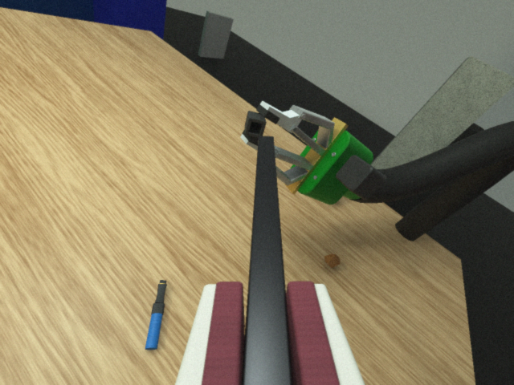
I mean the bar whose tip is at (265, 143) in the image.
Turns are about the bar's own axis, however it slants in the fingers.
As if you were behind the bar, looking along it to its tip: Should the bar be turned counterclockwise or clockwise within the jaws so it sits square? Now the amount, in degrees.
0.0°
